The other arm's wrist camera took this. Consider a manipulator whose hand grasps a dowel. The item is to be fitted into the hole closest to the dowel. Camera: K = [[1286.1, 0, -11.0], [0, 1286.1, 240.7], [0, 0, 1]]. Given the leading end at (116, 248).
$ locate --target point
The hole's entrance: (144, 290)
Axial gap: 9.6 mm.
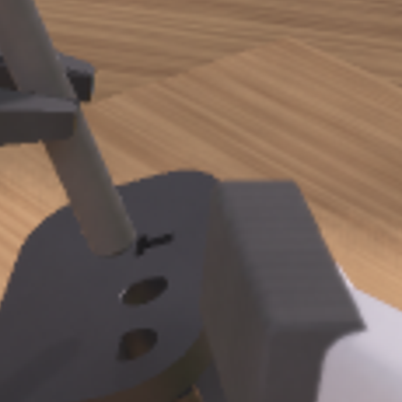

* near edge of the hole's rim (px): (149, 301)
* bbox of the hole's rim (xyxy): [121, 276, 166, 305]
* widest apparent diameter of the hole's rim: 48 px
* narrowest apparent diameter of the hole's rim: 24 px
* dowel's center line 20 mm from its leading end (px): (73, 152)
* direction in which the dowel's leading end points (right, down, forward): [0.40, 0.81, 0.42]
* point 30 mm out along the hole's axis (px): (81, 148)
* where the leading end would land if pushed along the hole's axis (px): (136, 292)
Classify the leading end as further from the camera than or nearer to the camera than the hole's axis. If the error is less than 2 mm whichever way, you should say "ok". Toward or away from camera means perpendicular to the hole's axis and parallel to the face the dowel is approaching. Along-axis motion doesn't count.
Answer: ok
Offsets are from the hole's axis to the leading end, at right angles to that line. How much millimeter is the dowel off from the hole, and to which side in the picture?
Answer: 1 mm to the left
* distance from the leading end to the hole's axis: 2 mm
